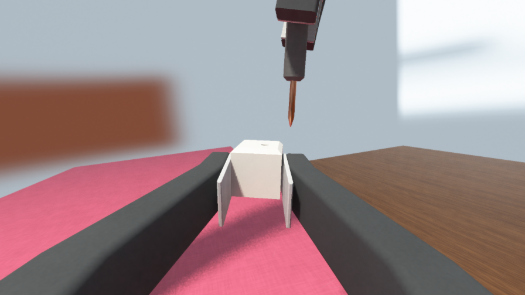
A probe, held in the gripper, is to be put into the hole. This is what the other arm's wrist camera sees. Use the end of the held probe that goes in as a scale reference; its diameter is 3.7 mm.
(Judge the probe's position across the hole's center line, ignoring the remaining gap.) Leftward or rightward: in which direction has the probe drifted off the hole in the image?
Rightward

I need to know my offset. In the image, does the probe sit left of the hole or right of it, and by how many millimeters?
Right of it, 13.6 mm

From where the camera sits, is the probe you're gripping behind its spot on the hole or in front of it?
Behind
